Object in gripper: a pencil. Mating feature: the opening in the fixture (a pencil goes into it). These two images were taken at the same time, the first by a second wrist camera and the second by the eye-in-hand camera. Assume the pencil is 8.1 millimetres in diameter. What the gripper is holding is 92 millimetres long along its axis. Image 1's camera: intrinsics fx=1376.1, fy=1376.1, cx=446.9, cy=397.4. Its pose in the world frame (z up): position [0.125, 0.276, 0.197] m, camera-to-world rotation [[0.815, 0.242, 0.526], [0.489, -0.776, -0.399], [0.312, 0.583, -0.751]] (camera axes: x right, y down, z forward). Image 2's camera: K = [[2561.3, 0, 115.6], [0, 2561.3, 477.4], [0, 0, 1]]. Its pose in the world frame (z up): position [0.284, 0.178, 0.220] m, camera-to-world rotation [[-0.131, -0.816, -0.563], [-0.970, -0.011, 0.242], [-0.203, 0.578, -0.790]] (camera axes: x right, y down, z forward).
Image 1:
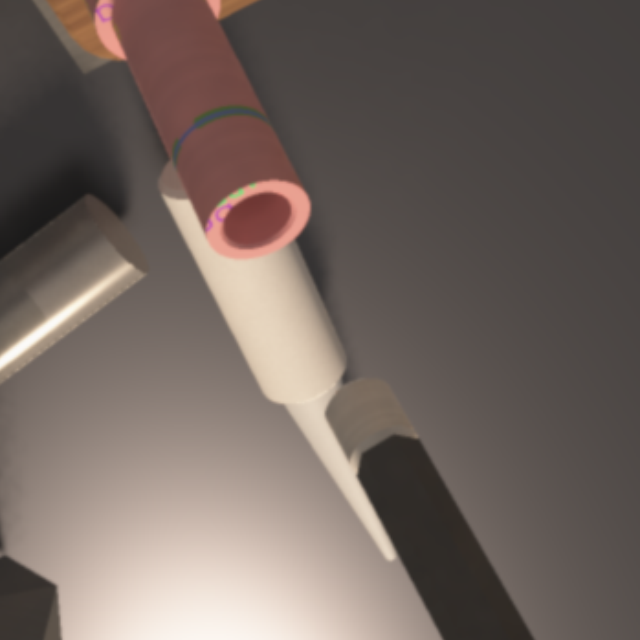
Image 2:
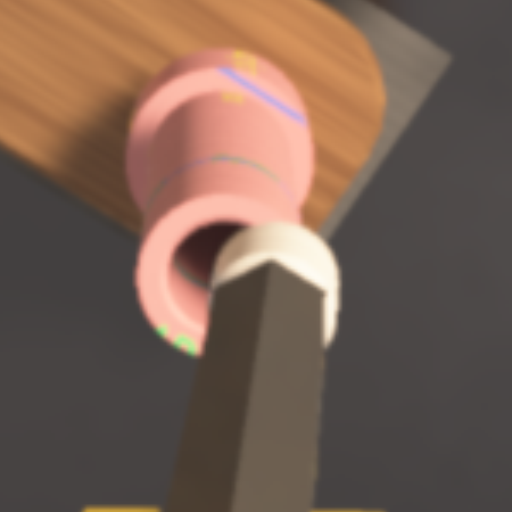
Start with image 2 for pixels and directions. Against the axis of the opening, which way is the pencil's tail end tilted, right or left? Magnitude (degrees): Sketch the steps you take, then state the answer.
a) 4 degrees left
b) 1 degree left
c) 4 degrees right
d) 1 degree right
Leading end at [276, 277]
30 mm back along its center line: [253, 432]
If it were straight, that would be at [290, 423]
The difference has a component of 37.5 px left
At about 18.15 px/mm, that's 37.5 / 18.15 = 2.1 mm
Its tail end leans asin(2.1 / 30) = 4° that way, so its leading end points right
Answer: a
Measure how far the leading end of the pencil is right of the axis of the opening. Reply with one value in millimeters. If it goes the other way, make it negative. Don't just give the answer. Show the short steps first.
Leading end at [276, 277], opening at [223, 277]
Gap along the axis ≈ 23.1 mm
Pushed straight in, it lands at [267, 194]
Its miss has a component of 43.0 px right
Scale that way ≈ 13.34 px/mm
Offset = 43.0 / 13.34 = 3.2 mm
Answer: 3.2
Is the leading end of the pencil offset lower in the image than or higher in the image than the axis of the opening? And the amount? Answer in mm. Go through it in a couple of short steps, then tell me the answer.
Leading end at [276, 277], opening at [223, 277]
Gap along the axis ≈ 23.1 mm
Pushed straight in, it lands at [267, 194]
Its miss has a component of 83.2 px up in the image
Scale that way ≈ 12.96 px/mm
Offset = 83.2 / 12.96 = 6.4 mm
Answer: 6.4 mm higher
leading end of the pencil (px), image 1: [354, 397]
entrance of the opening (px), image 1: [258, 221]
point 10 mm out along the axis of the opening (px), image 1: [288, 283]
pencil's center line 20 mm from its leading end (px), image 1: [429, 533]
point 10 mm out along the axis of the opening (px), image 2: [224, 314]
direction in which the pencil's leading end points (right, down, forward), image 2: [0.10, -0.36, 0.93]
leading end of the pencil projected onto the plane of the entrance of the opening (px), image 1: [283, 251]
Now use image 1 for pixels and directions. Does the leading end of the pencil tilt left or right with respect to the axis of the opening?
left
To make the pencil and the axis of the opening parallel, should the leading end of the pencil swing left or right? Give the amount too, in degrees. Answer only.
3 degrees right
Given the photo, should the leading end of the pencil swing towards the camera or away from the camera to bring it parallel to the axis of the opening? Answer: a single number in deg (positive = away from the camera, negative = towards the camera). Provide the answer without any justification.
-3
